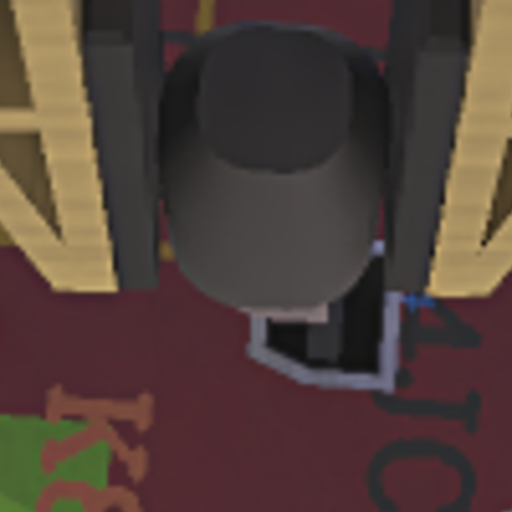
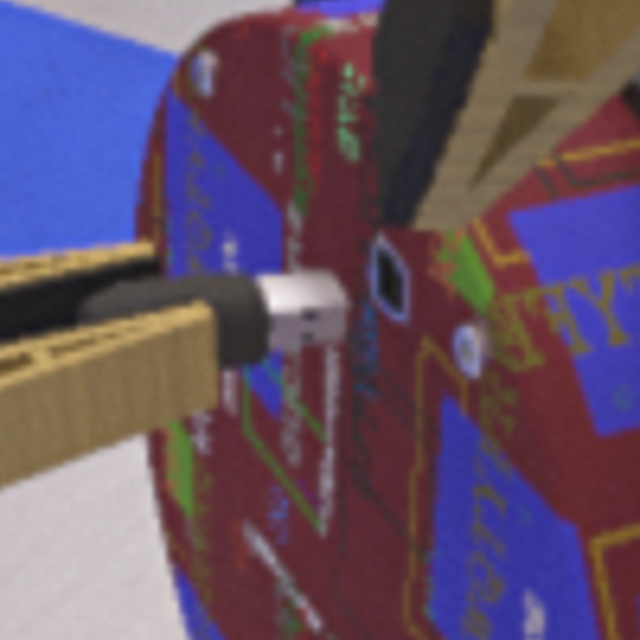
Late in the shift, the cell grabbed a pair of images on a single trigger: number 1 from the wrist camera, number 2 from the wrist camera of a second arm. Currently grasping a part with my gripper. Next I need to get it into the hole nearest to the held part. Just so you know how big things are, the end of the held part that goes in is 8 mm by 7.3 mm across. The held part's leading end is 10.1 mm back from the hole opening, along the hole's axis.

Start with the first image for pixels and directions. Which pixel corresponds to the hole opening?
(326, 310)
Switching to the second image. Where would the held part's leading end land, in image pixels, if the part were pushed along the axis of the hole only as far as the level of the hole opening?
(402, 294)
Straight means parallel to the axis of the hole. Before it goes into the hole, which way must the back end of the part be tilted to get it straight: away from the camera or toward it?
The back end must be tilted 3° away from the camera.
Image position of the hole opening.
(391, 282)
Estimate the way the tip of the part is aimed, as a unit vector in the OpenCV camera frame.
[0.93, -0.09, 0.36]
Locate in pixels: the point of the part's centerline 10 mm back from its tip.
(267, 316)
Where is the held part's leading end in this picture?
(335, 309)
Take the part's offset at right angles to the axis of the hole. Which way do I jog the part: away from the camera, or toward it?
away
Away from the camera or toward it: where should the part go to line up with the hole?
Away from it
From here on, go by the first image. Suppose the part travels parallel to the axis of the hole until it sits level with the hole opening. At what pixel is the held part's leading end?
(272, 306)
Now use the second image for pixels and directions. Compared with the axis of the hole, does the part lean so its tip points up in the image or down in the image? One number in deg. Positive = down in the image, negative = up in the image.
6
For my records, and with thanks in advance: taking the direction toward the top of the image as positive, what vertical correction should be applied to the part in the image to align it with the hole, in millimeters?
+1.9 mm
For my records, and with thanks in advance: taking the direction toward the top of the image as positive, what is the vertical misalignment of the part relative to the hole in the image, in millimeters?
-1.9 mm
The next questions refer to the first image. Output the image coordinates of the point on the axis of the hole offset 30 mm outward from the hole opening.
(338, 142)
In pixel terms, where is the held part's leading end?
(272, 257)
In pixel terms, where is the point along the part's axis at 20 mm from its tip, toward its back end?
(273, 177)
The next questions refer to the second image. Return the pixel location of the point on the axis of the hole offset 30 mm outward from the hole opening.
(186, 326)
